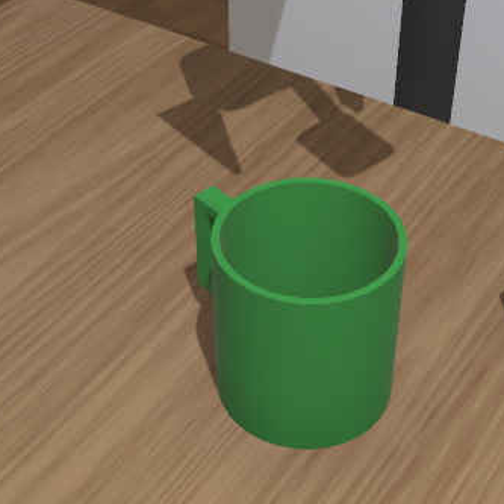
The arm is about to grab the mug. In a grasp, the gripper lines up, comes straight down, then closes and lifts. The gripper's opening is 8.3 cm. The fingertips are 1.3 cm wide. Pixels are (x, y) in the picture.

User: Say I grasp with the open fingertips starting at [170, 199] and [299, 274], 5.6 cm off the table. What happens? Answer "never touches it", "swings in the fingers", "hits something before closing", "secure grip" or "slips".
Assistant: secure grip
